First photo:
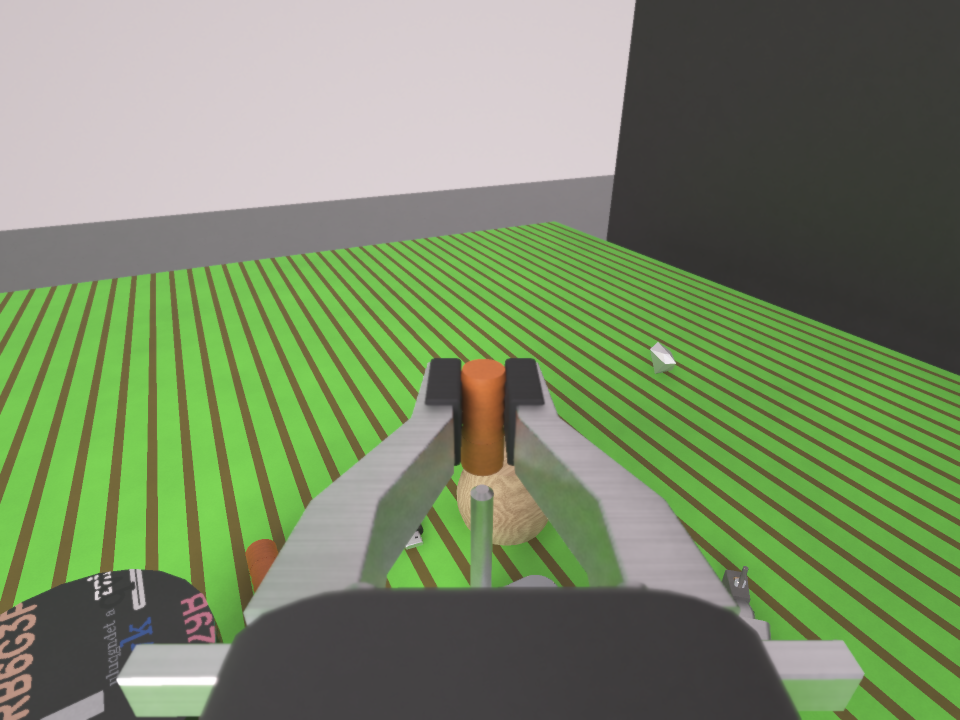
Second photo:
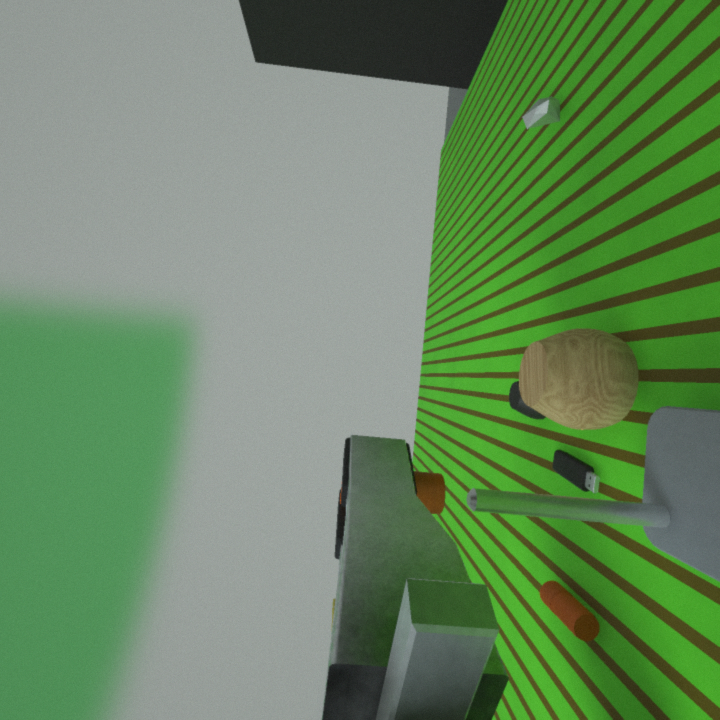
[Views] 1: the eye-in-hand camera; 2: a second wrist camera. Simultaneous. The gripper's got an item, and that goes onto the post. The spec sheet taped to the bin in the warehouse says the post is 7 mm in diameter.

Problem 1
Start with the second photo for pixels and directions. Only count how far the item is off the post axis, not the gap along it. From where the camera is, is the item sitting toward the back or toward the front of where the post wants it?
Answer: back
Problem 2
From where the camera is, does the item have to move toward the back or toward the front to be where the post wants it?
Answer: front
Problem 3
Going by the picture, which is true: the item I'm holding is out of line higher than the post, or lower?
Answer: higher
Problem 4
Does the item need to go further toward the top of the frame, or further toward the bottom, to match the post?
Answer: Further toward the bottom
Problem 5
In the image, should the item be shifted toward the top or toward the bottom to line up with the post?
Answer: Toward the bottom
